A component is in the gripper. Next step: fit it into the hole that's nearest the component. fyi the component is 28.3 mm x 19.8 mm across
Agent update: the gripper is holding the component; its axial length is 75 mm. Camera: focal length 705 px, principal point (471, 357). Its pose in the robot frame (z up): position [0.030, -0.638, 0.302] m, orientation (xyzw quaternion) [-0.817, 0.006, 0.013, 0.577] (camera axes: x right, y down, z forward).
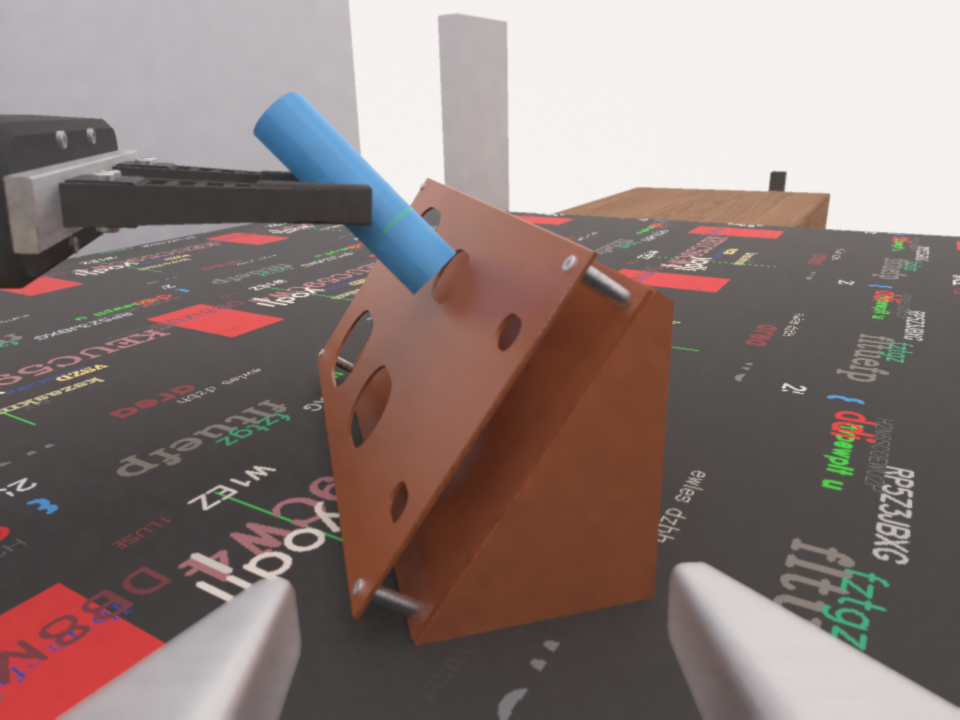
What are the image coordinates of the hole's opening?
(449, 275)
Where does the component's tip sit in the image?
(435, 273)
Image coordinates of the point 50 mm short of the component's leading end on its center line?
(332, 169)
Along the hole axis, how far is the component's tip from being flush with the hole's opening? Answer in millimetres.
5.0 mm
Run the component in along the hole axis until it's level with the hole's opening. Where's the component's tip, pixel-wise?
(447, 280)
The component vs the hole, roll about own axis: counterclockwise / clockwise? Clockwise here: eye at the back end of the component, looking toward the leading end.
Clockwise
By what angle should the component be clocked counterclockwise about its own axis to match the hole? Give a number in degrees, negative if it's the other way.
+6.7
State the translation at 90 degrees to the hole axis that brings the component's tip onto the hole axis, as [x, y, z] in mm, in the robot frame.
[1.0, 0.7, 1.5]
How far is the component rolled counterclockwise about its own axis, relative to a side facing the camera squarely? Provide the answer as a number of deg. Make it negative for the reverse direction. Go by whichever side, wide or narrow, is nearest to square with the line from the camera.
-9.0
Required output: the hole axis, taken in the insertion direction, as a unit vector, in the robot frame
[0.79, 0.20, -0.58]
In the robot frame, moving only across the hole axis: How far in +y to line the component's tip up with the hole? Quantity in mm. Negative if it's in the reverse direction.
+0.7
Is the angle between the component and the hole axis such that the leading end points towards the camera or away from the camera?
Towards
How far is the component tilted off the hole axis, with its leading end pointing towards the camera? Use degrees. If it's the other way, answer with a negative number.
+15.6
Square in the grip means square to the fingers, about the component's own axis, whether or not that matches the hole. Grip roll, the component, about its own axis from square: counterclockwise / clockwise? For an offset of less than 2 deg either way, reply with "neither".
Clockwise
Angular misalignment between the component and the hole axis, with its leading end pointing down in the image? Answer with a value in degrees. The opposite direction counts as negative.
+14.3
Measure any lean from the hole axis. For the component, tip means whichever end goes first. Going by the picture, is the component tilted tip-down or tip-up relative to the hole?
tip-down
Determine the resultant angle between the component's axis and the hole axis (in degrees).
21.0 deg
